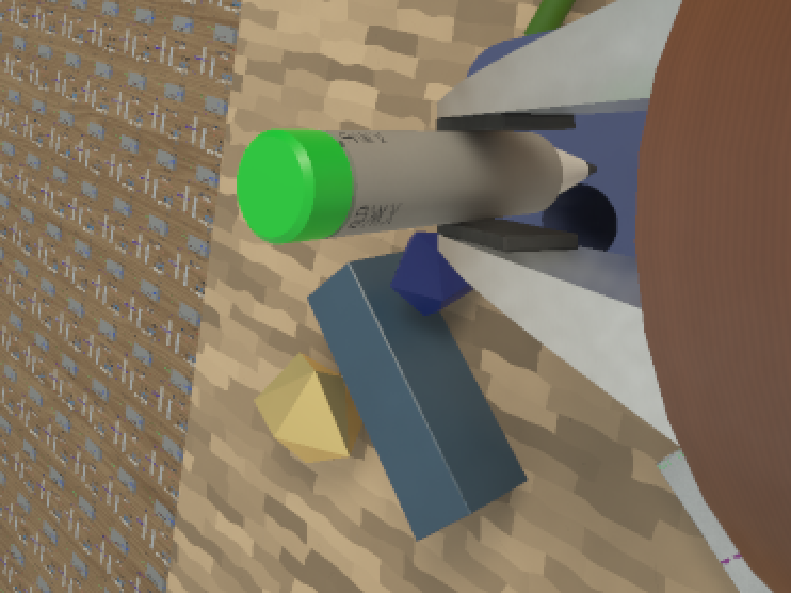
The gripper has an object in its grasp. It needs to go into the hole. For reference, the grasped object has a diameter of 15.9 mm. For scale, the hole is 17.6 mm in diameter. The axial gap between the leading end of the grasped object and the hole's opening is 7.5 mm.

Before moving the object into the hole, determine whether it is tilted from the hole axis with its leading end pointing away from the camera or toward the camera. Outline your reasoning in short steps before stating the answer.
If it were straight, the object would be seen about 17° from end-on
It's seen about 27° from end-on
Its rear end leans 27 - 17 = 10° away from the camera, so its leading end points toward the camera
So: toward

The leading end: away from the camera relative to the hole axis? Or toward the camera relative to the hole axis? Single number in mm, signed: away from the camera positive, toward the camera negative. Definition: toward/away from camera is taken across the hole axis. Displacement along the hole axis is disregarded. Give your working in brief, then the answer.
Leading end at (593, 168), hole at (578, 221)
Gap along the axis ≈ 7.5 mm
Pushed straight in, it lands at (603, 167)
Its miss has a component of 36.4 px toward the camera
Scale that way ≈ 4.32 px/mm
Offset = 36.4 / 4.32 = 8.4 mm
So: -8.4

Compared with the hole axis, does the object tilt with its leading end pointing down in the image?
yes

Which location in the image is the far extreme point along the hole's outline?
(542, 227)

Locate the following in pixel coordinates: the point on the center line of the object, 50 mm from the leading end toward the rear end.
(461, 176)

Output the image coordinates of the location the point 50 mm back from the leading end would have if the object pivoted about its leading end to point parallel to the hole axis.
(506, 177)
